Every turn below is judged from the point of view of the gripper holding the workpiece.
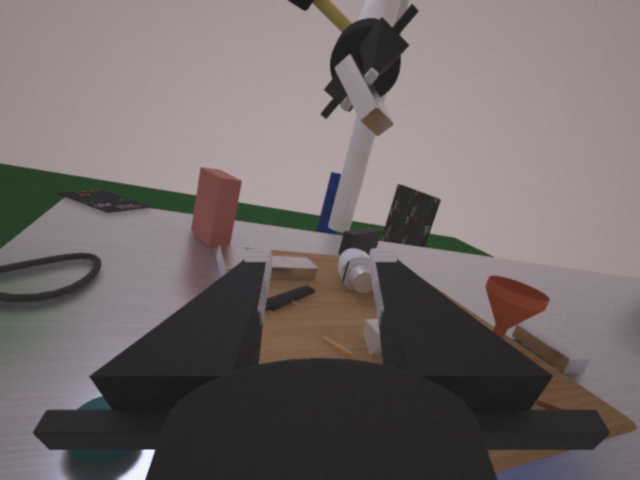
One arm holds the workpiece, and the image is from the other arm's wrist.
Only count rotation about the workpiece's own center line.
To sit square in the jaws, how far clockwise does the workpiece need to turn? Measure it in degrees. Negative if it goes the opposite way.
13

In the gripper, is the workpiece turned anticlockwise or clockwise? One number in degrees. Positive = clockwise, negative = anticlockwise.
-13
